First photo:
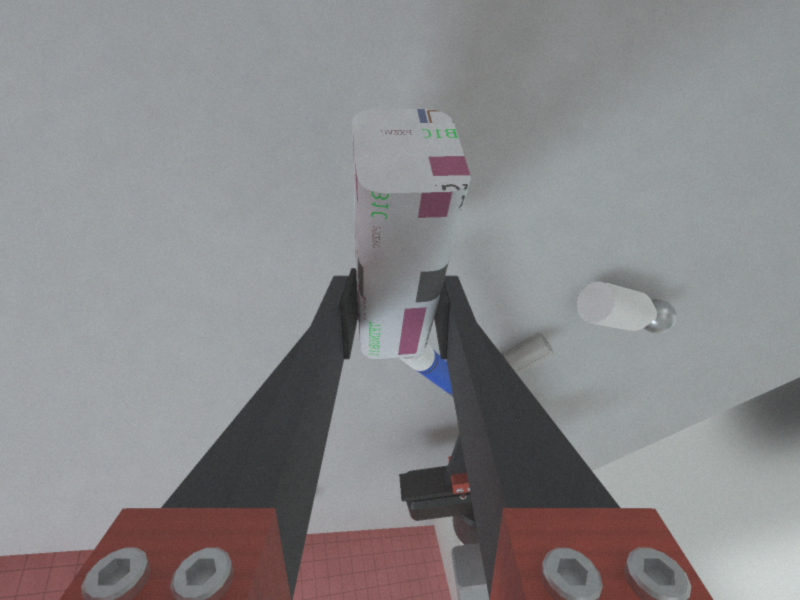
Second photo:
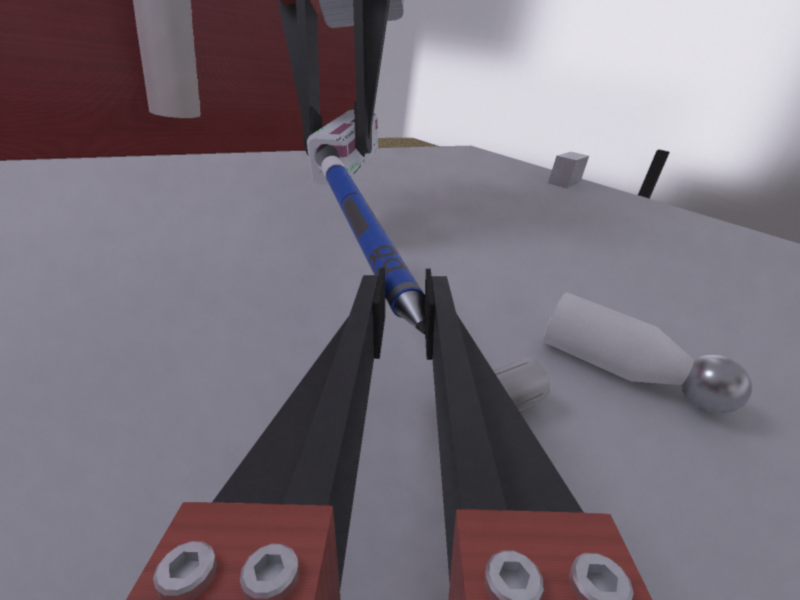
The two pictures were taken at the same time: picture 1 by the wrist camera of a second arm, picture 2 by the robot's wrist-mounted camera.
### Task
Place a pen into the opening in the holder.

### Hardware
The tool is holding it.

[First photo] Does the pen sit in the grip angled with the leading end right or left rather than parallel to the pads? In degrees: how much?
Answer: left, 20 deg
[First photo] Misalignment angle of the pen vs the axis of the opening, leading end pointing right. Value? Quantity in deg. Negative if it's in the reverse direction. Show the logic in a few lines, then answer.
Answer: Leading end at (409, 347)
30 mm back along its center line: (437, 370)
If it were straight, that would be at (403, 380)
The difference has a component of 32.9 px right
At about 2.35 px/mm, that's 32.9 / 2.35 = 14.0 mm
Its tail end leans asin(14.0 / 30) = 28° that way, so its leading end points left
Answer: -28
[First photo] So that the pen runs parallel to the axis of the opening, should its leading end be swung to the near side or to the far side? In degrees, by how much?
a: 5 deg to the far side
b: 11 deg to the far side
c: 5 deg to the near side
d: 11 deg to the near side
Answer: b
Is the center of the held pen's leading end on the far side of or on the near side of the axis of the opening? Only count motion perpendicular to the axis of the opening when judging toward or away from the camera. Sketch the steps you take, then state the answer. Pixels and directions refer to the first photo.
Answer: The first photo: leading end at (409, 347), opening at (391, 330)
The second photo: leading end at (331, 166), opening at (326, 157)
Let g be the gap along the axis, d the offset away from the first photo's camera, and s the offset to the right in the first photo
s ≈ 7.0 mm
In the first photo it looks 5.5 mm out along the axis: 0.51 g - 0.86 d + 0.04 s = 5.5
In the second photo it looks 0.7 mm out along the axis: 0.43 g + 0.37 d - 0.82 s = 0.7
Solving: g = 13.4 mm, d = 1.9 mm
Answer: far side
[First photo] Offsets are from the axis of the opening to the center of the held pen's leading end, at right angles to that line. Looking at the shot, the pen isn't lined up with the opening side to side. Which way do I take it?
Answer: Left
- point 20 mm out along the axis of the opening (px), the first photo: (388, 357)
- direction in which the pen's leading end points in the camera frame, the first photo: [-0.42, -0.42, -0.81]
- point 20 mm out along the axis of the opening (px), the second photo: (313, 168)
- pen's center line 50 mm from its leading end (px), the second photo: (355, 207)
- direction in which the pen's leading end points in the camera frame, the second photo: [-0.32, -0.59, 0.75]
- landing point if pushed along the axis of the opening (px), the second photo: (339, 158)
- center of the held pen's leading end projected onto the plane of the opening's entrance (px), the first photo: (412, 328)
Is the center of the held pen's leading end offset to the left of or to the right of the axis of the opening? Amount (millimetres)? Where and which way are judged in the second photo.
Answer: right, 7.3 mm
